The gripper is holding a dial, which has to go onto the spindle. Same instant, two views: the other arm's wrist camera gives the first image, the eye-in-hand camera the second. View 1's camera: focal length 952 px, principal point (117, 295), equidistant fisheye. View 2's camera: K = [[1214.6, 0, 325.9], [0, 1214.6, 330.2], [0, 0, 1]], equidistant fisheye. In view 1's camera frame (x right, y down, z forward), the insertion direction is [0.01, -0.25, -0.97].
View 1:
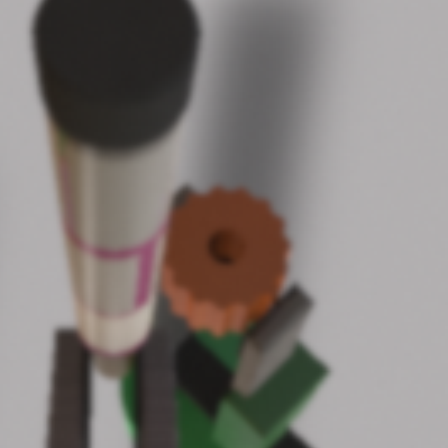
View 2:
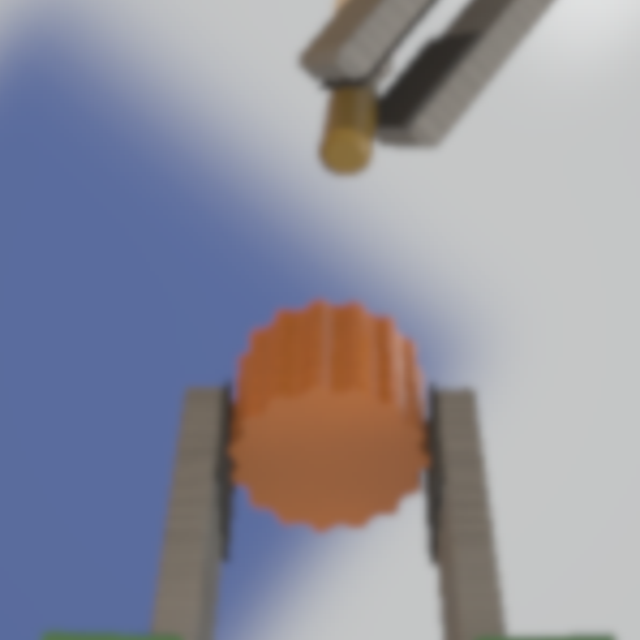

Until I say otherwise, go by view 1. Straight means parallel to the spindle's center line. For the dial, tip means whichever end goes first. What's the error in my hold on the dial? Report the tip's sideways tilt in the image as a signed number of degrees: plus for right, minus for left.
-3°
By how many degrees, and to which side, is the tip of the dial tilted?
3° to the left
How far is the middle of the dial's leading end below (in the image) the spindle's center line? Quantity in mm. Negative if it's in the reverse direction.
-25.2
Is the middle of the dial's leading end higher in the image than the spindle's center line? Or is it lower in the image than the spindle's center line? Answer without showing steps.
Higher
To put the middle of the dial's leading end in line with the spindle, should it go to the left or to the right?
Left
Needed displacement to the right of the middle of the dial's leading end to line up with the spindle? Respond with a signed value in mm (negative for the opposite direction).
-23.8
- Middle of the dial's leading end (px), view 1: (226, 246)
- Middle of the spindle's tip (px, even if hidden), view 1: (112, 361)
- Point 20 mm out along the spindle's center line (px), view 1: (112, 378)
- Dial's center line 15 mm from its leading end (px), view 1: (222, 269)
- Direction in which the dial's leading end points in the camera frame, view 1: [-0.05, -0.30, -0.95]
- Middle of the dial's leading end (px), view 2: (329, 373)
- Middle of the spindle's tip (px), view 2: (344, 157)
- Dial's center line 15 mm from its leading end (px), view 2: (329, 440)
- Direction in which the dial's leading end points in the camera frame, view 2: [0.01, -0.61, 0.80]
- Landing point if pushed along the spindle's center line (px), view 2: (332, 354)
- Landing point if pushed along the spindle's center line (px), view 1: (229, 239)
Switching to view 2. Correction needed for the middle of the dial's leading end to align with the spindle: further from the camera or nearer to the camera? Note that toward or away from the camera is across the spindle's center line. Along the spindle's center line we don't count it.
Nearer
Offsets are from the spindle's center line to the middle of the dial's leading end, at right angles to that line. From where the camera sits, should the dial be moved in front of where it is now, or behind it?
in front
